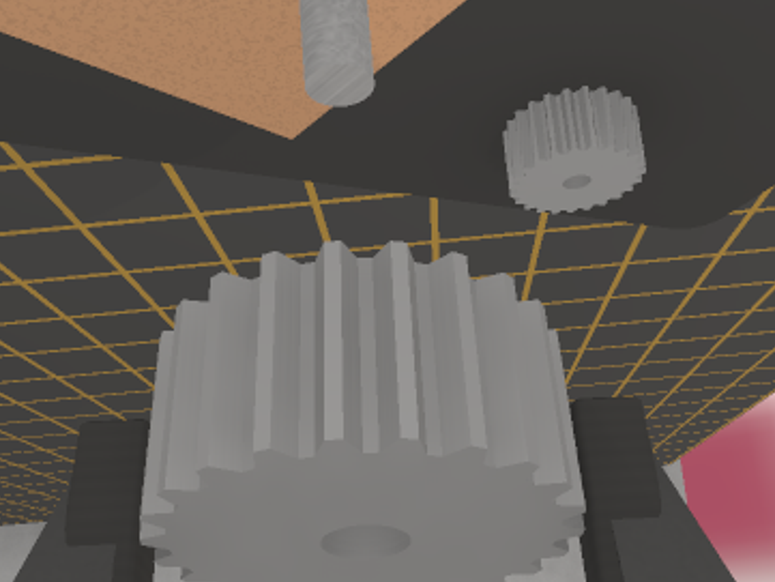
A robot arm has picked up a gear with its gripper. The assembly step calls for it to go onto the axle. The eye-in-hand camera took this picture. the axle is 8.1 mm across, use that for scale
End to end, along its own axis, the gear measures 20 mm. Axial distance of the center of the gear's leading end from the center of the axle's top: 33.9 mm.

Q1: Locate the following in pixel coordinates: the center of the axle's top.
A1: (339,86)

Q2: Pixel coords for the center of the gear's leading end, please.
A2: (361,372)

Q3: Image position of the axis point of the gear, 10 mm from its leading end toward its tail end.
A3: (363,453)

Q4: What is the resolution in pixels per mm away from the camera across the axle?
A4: 5.3

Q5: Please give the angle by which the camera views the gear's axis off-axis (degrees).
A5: 57°

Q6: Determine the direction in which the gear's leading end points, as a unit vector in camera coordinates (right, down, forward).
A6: [-0.05, -0.87, 0.49]

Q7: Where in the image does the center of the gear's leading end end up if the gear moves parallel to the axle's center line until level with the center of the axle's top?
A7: (340,99)

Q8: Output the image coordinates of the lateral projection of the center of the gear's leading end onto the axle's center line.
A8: (360,365)

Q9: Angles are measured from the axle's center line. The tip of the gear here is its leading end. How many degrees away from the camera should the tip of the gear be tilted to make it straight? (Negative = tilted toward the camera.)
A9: -16°

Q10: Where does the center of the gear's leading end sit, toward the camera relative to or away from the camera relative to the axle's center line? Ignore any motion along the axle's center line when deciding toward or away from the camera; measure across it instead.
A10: Away

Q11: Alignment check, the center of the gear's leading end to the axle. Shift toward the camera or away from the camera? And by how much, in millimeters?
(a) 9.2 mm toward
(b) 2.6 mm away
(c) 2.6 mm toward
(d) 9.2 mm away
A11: c
